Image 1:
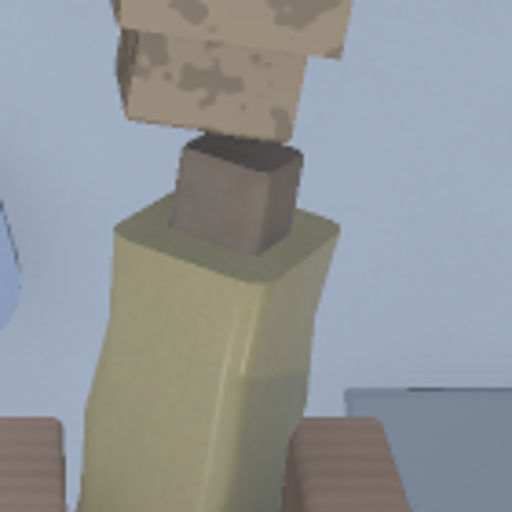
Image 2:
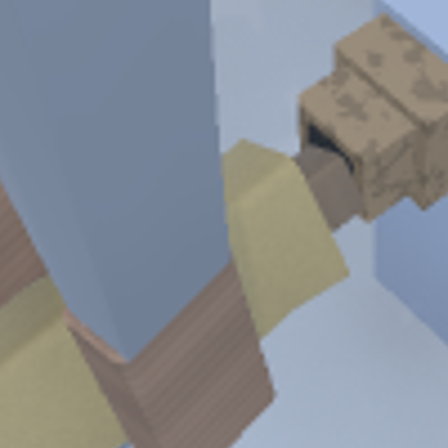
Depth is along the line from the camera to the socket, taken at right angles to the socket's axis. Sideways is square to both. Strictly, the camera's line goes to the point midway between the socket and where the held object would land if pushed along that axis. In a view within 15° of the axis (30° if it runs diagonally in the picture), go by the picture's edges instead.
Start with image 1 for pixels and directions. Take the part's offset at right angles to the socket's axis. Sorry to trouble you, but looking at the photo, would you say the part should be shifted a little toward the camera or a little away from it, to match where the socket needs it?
away
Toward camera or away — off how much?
1.9 mm toward the camera.
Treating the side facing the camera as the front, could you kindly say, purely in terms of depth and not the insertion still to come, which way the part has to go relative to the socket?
Toward the back
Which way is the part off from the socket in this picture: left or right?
right
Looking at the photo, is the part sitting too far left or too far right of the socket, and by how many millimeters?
Too far right, 4.1 mm
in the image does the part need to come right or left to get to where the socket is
left
